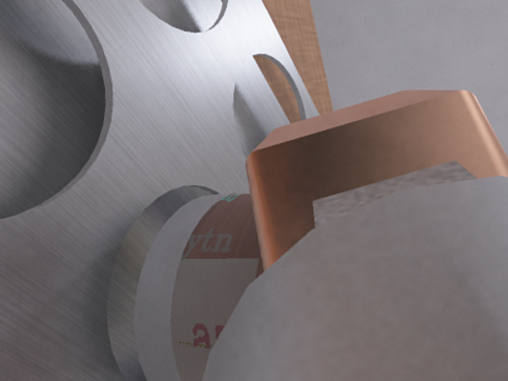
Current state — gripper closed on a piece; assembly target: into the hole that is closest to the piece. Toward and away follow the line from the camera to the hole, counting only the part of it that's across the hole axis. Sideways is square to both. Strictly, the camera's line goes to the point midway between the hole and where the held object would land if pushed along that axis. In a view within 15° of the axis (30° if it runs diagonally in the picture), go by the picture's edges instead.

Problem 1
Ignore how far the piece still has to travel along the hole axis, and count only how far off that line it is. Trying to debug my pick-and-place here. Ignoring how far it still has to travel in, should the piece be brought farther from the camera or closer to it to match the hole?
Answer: Farther
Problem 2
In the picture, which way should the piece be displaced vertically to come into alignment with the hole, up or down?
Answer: Up
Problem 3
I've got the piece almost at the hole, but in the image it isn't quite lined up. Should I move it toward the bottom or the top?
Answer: top
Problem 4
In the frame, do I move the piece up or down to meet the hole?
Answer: up
